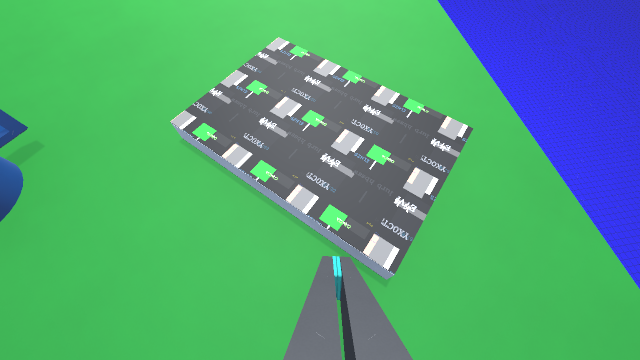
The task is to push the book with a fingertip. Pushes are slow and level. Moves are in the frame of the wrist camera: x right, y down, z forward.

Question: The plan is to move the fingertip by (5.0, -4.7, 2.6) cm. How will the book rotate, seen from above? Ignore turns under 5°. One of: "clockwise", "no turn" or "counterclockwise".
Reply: counterclockwise

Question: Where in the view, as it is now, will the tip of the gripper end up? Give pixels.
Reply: (403, 188)

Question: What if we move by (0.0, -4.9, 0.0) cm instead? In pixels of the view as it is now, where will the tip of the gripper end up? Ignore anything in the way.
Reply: (335, 186)

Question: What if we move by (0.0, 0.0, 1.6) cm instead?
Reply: (334, 259)
